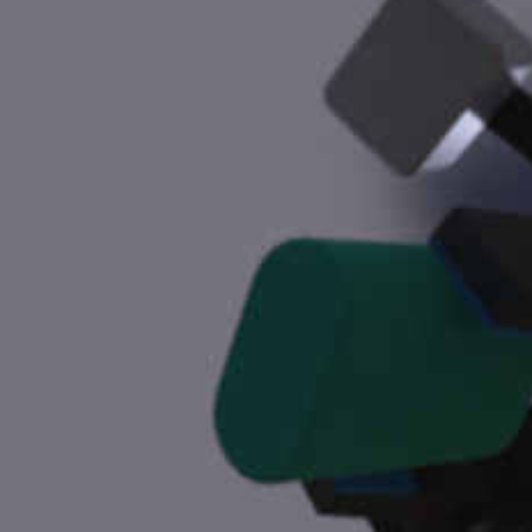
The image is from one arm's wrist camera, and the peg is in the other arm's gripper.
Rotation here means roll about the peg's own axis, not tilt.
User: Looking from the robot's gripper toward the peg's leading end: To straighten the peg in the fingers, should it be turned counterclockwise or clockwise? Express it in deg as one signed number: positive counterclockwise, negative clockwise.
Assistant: 22.1

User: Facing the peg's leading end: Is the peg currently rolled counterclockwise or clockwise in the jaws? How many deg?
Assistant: counterclockwise, 22.1°

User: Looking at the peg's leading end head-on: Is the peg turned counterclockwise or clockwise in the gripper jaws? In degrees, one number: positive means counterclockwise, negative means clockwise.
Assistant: 22.1

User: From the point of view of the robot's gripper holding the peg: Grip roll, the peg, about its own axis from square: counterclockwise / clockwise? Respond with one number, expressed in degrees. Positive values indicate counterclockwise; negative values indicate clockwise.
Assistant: -22.1
